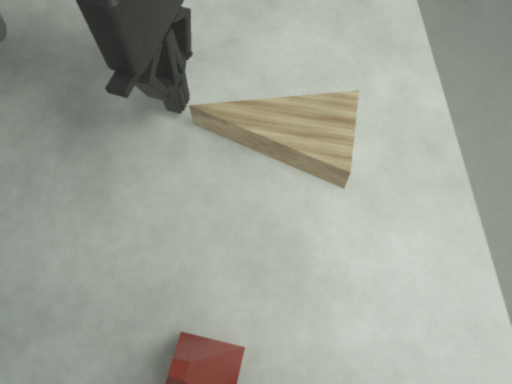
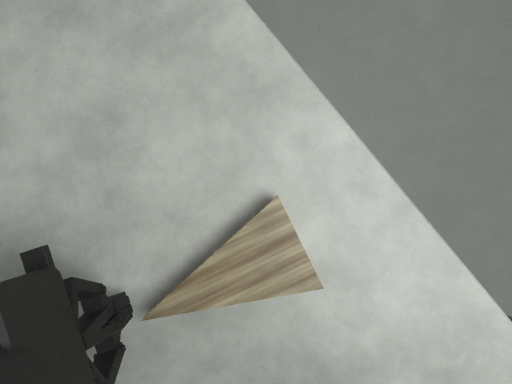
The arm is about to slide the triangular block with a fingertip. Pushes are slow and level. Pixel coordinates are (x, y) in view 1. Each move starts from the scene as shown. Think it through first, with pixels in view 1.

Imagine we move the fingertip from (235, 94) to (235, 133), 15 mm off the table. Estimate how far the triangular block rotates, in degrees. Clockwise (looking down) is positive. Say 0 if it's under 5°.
Center of mass: (297, 130)
Looking along the push, its line passes 50 mm right of the center of mass.
Pushing on the right turns it counterclockwise.
Answer: -25

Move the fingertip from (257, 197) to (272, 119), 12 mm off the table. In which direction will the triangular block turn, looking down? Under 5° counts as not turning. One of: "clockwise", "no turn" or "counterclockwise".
Center of mass: (297, 130)
Looking along the push, its line passes 22 mm left of the center of mass.
Pushing on the left turns it clockwise.
Answer: clockwise

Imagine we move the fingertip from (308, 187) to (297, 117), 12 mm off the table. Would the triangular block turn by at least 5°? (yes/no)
Center of mass: (297, 130)
Looking along the push, its line passes 2 mm right of the center of mass.
The fingertip meets that side 31° from head-on, so it slides along it, and the force ends up right of the center of mass.
That turns it counterclockwise.
Answer: yes

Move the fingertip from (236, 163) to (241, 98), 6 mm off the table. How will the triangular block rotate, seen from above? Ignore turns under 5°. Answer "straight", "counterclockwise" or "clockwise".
Center of mass: (297, 130)
Looking along the push, its line passes 47 mm left of the center of mass.
Pushing on the left turns it clockwise.
Answer: clockwise

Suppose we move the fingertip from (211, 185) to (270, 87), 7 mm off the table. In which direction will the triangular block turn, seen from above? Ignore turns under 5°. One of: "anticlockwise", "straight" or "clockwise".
Center of mass: (297, 130)
Looking along the push, its line passes 40 mm left of the center of mass.
Pushing on the left turns it clockwise.
Answer: clockwise

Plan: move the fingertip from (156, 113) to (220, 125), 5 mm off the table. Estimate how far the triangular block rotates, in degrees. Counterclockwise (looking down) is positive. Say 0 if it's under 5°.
Center of mass: (297, 130)
Looking along the push, its line passes 3 mm right of the center of mass.
That leaves almost no lever to turn it.
Answer: 0

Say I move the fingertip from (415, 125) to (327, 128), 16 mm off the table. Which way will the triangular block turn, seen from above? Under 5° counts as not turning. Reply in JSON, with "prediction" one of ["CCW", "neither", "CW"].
Center of mass: (297, 130)
Looking along the push, its line passes 1 mm left of the center of mass.
That leaves almost no lever to turn it.
Answer: {"prediction": "neither"}

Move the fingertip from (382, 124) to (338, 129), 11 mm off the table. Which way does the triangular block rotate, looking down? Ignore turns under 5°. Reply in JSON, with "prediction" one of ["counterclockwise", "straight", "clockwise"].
Center of mass: (297, 130)
Looking along the push, its line passes 1 mm left of the center of mass.
That leaves almost no lever to turn it.
Answer: {"prediction": "straight"}
